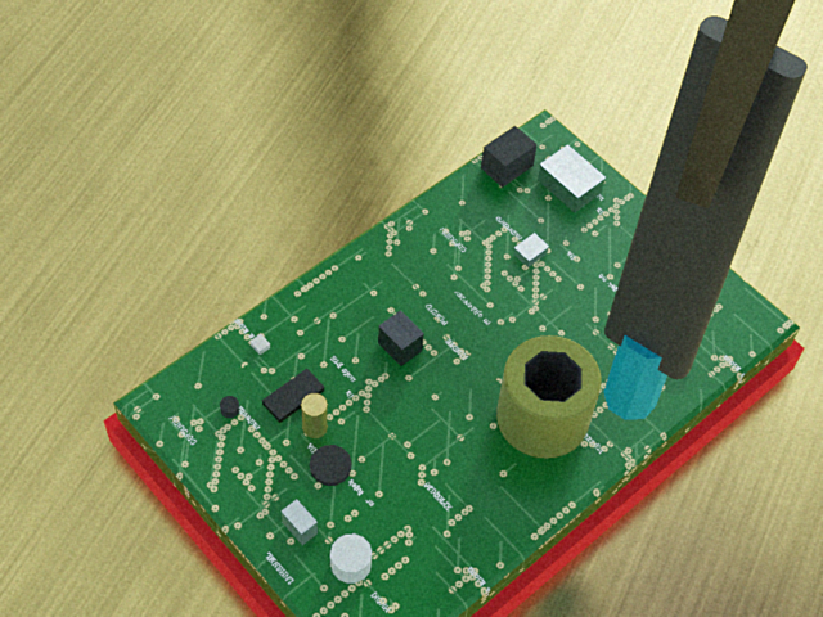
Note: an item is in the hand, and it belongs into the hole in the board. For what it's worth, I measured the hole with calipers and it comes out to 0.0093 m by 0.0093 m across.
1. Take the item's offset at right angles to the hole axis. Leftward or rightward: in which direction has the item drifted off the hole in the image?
Rightward
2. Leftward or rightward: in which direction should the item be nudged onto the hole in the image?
Leftward
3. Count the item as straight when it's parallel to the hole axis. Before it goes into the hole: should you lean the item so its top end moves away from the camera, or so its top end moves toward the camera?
toward
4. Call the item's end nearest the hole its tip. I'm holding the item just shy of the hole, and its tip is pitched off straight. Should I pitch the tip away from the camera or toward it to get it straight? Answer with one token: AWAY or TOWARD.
AWAY
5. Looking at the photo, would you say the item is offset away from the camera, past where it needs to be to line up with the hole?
No
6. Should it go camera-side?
No.
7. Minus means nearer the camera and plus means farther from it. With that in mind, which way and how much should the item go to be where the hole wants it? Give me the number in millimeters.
+6 mm
